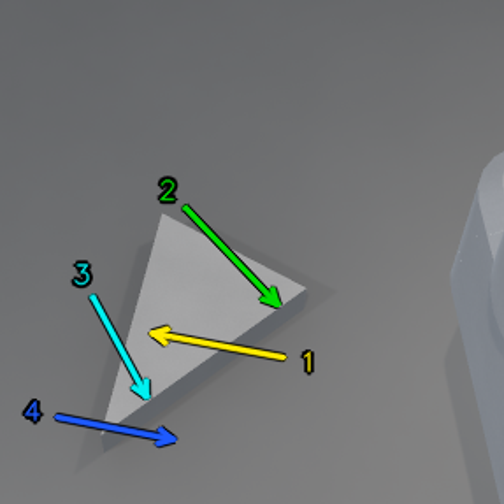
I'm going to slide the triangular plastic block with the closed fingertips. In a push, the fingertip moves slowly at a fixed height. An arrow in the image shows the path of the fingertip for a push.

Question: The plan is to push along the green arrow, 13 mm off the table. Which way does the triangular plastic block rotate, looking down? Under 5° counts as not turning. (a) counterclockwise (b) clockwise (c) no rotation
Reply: b
